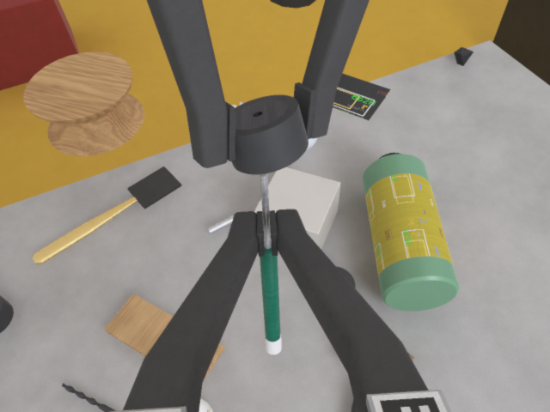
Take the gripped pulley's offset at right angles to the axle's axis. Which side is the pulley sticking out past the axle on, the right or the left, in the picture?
right
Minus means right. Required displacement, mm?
3 mm
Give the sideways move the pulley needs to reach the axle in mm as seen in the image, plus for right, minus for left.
-3 mm
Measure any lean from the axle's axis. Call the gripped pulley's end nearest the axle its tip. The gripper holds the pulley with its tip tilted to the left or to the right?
The tip is tilted to the right.
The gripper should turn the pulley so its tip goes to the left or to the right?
So the tip goes to the left.
